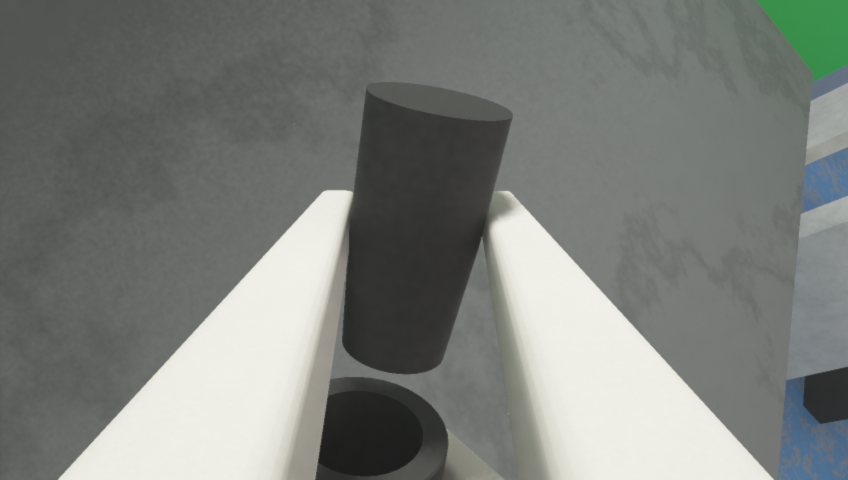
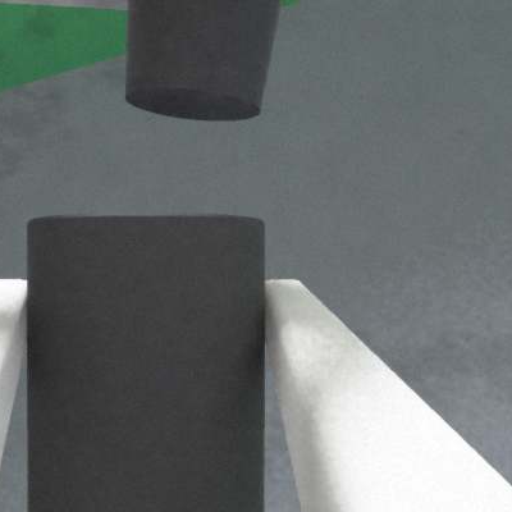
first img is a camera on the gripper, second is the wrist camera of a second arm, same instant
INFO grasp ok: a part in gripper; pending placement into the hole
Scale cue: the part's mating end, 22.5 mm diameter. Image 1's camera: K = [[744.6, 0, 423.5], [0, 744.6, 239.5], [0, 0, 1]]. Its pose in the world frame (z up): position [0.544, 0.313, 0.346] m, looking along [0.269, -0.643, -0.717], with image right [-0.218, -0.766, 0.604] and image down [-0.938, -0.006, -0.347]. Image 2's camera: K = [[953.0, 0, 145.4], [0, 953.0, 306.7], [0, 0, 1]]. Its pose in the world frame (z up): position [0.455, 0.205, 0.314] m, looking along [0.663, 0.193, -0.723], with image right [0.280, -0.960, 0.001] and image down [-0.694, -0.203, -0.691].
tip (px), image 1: (393, 345)
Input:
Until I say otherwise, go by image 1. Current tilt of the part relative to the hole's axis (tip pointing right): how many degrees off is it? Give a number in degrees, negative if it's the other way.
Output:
-3.1
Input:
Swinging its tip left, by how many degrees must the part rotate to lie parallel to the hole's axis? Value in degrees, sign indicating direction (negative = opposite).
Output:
-3.1
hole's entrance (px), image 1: (361, 430)
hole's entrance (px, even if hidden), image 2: (145, 221)
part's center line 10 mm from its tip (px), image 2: (200, 33)
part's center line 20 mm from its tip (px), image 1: (412, 245)
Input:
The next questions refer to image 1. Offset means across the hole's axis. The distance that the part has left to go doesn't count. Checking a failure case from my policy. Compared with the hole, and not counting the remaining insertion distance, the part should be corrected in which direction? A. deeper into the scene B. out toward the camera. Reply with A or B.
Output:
B
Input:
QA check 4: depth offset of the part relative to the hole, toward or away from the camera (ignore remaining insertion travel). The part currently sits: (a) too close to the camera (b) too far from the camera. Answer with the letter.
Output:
b
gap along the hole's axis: 16.0 mm
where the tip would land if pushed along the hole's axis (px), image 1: (384, 414)
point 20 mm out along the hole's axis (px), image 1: (371, 341)
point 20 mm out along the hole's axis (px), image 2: (145, 75)
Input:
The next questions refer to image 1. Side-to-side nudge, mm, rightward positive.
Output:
-3.9 mm
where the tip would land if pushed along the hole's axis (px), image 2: (192, 221)
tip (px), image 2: (192, 105)
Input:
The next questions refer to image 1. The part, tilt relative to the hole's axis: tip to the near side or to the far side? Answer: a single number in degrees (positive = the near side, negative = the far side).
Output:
+5.7
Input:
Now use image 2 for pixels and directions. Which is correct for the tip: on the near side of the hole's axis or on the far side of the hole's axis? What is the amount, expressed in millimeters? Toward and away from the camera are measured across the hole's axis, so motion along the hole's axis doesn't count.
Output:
far side, 0.7 mm
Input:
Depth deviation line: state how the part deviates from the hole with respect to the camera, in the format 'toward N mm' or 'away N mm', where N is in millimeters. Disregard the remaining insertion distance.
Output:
away 0.7 mm
